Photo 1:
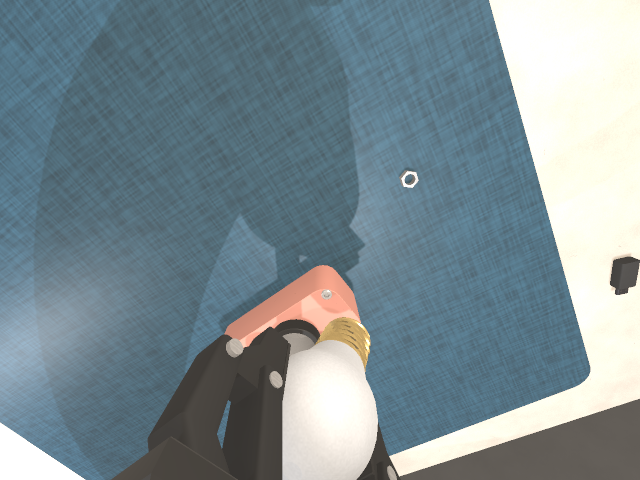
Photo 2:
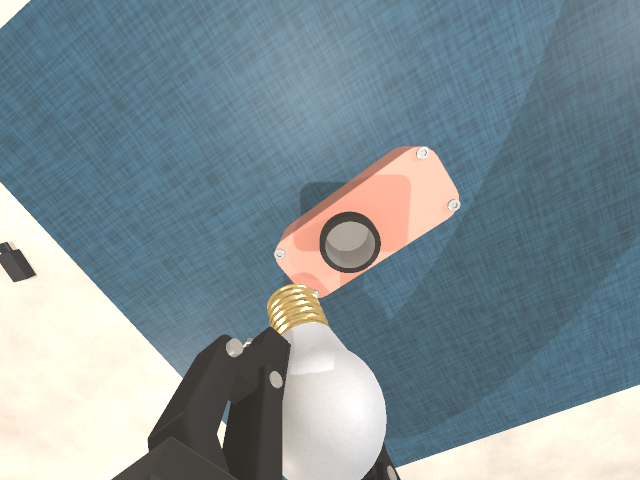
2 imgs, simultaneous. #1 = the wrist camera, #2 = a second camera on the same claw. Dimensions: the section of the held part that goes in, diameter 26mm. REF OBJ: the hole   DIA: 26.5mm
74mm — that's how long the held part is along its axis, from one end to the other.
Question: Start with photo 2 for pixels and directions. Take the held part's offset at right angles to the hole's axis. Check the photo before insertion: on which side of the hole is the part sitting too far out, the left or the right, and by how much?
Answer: The left, 28.9 mm

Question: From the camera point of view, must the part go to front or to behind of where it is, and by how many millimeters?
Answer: To front, 25.2 mm

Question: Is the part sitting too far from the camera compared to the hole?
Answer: Yes

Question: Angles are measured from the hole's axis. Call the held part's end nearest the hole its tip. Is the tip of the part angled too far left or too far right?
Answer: Too far left

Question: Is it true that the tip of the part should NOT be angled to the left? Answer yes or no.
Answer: yes

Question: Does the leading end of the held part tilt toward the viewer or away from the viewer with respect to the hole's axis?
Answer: Toward

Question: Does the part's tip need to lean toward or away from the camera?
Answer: It needs to lean away from the camera.

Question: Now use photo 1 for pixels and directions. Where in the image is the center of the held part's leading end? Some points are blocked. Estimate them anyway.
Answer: (346, 339)

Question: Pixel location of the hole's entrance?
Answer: (294, 350)

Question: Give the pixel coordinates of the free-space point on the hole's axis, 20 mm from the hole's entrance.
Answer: (292, 377)

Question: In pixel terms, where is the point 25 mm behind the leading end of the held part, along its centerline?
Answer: (335, 366)

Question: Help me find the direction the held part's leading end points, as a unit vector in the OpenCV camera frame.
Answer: [0.30, -0.14, 0.94]

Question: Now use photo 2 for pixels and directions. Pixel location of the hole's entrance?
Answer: (350, 245)

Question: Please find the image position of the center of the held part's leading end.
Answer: (291, 302)

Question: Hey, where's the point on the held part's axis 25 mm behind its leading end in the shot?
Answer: (303, 342)

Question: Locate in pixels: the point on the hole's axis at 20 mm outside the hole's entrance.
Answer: (353, 260)

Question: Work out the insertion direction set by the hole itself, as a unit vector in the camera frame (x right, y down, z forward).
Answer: [0.02, -0.32, 0.95]

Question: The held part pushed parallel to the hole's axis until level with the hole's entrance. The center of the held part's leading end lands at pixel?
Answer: (295, 285)

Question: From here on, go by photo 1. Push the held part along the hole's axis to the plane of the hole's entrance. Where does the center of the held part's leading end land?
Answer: (343, 317)
